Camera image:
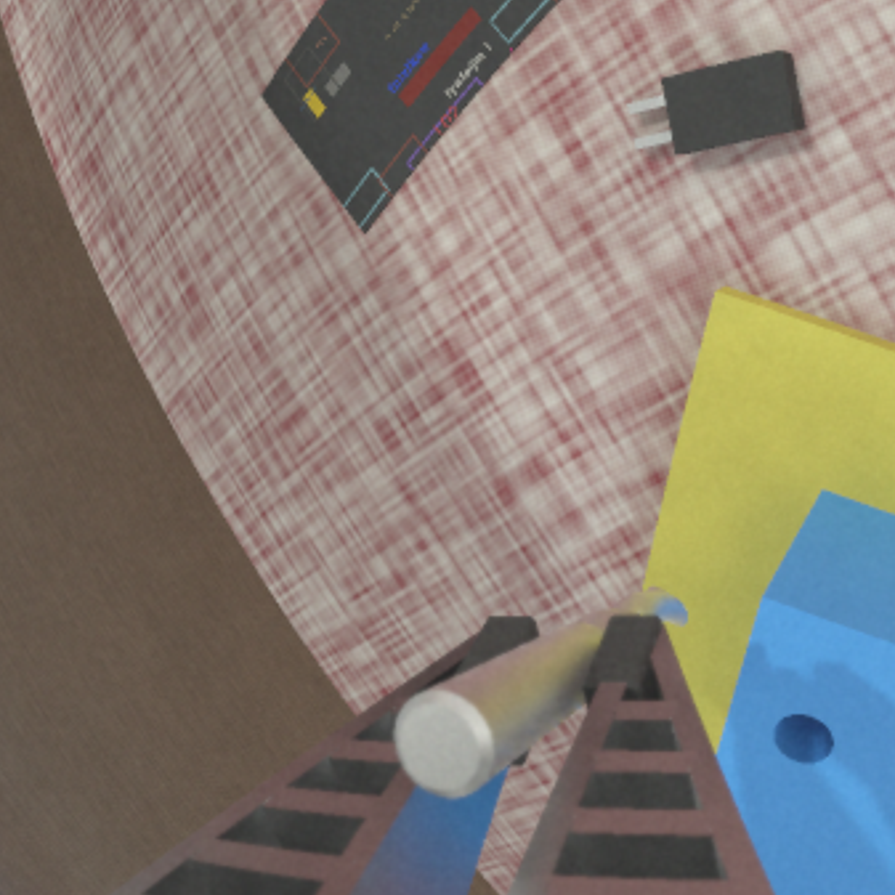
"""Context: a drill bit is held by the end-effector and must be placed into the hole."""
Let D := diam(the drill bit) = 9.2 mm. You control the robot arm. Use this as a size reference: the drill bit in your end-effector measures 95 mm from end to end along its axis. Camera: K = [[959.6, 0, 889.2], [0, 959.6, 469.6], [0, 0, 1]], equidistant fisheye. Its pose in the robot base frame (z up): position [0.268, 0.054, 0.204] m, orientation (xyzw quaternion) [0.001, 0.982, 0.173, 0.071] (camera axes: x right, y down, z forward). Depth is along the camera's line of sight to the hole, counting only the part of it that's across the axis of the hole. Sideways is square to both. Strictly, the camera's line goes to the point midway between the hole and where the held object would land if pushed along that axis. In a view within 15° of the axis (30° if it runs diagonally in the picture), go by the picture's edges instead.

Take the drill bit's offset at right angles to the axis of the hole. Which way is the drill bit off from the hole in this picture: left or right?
left
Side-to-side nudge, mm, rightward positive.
33.2 mm
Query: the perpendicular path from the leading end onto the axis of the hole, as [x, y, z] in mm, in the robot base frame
[-21.4, 30.2, 0.0]
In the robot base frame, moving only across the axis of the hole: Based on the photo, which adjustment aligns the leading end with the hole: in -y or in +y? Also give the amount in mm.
+y, 30.2 mm
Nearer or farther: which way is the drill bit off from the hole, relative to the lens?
Nearer
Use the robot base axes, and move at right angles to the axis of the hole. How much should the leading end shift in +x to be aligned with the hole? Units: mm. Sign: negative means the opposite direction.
-21.4
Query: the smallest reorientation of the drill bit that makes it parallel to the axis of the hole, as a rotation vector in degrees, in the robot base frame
[-21, 10, 0]
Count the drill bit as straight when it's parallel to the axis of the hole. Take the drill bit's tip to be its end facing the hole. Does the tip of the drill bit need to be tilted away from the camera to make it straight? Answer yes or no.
no
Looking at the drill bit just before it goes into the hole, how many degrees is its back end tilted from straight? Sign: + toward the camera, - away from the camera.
+23°
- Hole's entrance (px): [803, 739]
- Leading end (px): [667, 606]
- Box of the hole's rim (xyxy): [773, 714, 833, 763]
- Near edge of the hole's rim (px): [815, 718]
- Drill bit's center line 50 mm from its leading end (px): [587, 655]
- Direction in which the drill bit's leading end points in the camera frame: [-0.03, 0.02, 1.00]
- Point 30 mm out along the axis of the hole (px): [764, 843]
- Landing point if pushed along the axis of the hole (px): [676, 592]
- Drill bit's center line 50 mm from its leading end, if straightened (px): [544, 777]
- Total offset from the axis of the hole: 37.0 mm
